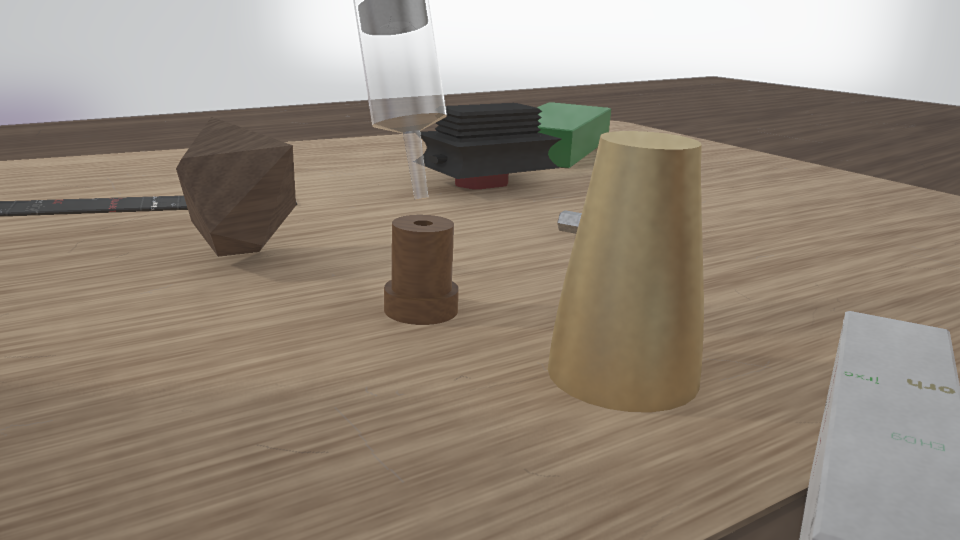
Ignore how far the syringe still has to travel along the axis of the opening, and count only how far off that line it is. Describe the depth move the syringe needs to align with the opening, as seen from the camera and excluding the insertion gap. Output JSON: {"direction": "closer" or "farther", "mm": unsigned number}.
{"direction": "farther", "mm": 3.2}
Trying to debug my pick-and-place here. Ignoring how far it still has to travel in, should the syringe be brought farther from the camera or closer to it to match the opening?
Farther
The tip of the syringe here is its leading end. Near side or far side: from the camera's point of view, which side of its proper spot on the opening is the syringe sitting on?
Near side
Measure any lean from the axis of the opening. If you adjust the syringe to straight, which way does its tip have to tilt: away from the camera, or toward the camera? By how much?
Away from the camera, 17 degrees
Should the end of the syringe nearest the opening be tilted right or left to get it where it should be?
left
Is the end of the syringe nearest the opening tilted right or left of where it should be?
right
